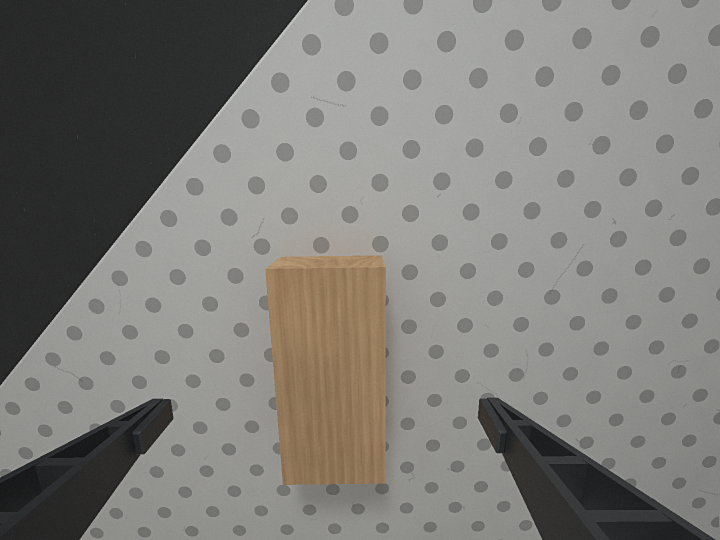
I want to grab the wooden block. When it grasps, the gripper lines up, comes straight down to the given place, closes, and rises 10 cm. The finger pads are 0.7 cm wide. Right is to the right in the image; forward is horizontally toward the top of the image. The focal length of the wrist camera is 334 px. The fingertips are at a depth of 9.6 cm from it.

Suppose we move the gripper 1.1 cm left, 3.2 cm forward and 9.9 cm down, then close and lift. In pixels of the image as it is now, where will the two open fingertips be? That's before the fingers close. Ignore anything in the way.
[243, 245] and [401, 245]

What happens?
The fingers miss it, and close on air.

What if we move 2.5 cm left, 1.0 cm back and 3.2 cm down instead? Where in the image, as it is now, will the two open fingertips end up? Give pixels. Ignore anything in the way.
[157, 379] and [382, 379]

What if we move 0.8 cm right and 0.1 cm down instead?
[204, 406] and [505, 405]

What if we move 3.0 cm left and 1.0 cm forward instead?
[60, 377] and [373, 376]

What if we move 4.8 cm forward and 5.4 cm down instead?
[229, 224] and [442, 224]

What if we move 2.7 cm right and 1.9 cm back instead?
[270, 464] and [562, 463]

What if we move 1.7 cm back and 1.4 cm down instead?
[202, 424] and [459, 423]

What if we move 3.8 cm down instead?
[224, 348] and [445, 347]
